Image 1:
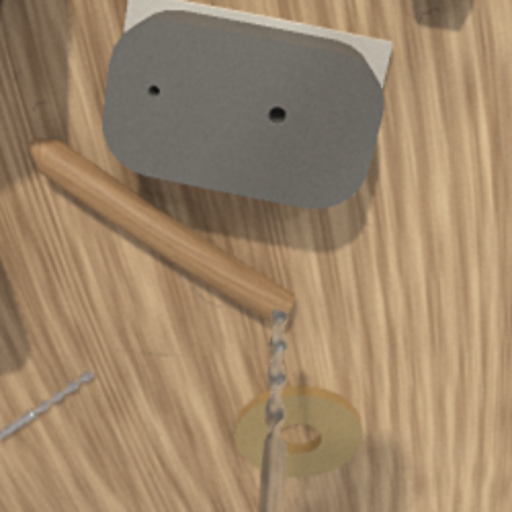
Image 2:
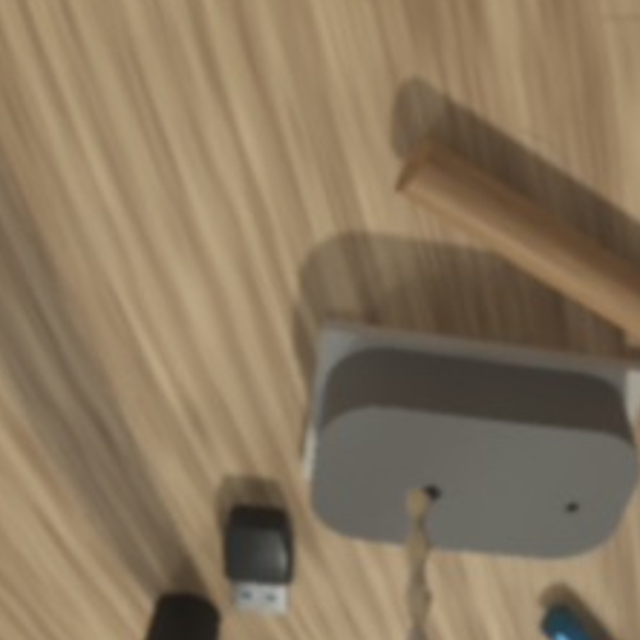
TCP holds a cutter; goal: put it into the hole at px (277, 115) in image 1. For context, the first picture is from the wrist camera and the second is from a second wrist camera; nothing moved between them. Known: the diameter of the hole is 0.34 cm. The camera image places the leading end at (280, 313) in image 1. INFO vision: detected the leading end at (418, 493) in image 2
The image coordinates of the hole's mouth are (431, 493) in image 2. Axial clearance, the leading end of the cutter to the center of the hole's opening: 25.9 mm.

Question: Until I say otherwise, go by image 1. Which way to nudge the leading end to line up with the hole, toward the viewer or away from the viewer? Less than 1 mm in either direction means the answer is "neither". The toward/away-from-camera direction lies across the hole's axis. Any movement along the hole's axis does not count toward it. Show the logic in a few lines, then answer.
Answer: Image 1: leading end at (280, 313), hole at (277, 115)
Image 2: leading end at (418, 493), hole at (431, 493)
Let g be the gap along the axis, d the offset away from image 1's camera, and s the offset to the right in image 1
s ≈ 2.2 mm
In image 1 it looks 34.1 mm out along the axis: 0.29 g + 0.96 d - 0.03 s = 34.1
In image 2 it looks 0.0 mm out along the axis: 0.73 g - 0.68 d - 0.02 s = 0.0
Solving: g = 25.9 mm, d = 27.8 mm
So: toward
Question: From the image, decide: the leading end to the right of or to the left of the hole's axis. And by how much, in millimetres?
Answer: right, 2.2 mm
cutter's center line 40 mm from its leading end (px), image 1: (271, 498)
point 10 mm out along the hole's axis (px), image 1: (276, 132)
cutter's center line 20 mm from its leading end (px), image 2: (418, 620)
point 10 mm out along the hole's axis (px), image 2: (431, 538)
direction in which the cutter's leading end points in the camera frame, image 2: [-0.02, -0.50, 0.87]
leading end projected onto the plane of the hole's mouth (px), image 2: (419, 366)
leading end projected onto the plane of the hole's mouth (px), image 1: (283, 242)
